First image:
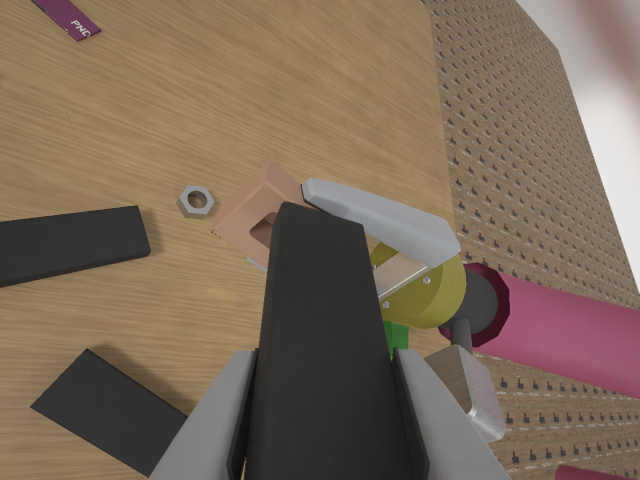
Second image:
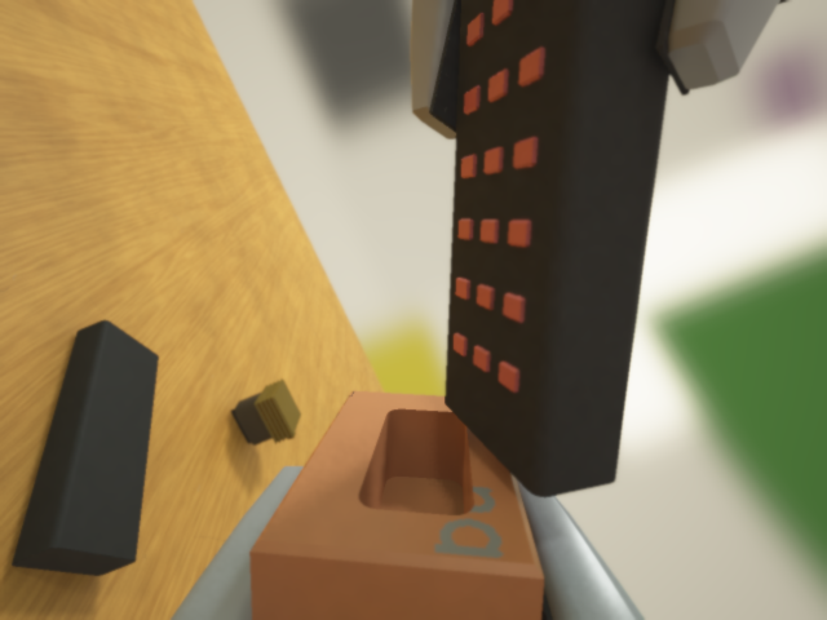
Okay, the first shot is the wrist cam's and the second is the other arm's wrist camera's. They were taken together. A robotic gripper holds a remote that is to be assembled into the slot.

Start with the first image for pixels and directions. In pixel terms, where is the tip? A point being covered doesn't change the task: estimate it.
[318, 226]
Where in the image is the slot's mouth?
[292, 245]
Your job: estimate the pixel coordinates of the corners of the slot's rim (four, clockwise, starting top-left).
[246, 232], [273, 209], [335, 257], [308, 276]
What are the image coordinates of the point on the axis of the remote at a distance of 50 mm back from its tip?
[322, 323]
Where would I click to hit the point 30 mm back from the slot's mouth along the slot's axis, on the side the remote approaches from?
[287, 293]
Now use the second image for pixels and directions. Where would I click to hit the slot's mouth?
[421, 449]
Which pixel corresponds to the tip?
[516, 434]
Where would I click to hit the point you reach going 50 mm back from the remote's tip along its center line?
[536, 181]
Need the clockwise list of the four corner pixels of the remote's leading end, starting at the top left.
[441, 401], [503, 393], [622, 482], [536, 501]
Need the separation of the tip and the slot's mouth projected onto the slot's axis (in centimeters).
0.4 cm
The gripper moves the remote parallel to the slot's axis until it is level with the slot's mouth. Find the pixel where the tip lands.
[514, 451]
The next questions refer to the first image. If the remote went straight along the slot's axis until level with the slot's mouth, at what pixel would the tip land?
[318, 221]
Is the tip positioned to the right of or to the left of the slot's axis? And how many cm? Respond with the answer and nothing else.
right, 1.2 cm
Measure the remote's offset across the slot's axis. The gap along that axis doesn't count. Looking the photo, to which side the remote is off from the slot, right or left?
Right
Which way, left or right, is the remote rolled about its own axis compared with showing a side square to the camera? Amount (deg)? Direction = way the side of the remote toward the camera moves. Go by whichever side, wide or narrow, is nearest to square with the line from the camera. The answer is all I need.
right, 24.3°
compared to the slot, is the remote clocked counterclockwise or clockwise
counterclockwise
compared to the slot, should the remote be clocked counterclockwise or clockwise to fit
clockwise
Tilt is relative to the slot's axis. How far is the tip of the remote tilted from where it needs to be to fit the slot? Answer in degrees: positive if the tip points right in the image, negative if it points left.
-2.0°
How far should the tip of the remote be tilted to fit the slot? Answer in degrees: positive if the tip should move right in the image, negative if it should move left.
+2.0°
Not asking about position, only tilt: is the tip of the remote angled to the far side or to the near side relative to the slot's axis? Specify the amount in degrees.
near side, 1.6°
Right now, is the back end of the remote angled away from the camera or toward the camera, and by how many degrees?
Away from the camera, 1.6 degrees
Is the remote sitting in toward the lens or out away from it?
in
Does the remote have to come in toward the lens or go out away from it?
out
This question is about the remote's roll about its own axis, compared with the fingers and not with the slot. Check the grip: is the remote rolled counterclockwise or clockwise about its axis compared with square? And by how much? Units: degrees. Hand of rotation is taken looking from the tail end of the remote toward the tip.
clockwise, 23.5°
